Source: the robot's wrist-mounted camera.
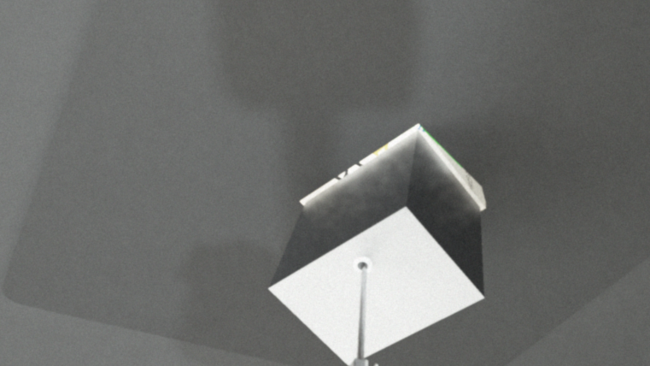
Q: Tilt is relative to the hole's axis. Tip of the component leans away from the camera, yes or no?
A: Yes
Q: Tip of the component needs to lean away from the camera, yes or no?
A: No
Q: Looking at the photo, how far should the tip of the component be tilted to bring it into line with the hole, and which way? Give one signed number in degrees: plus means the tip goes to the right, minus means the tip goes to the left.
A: 6.1°
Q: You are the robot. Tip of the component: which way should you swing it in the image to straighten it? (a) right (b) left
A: a
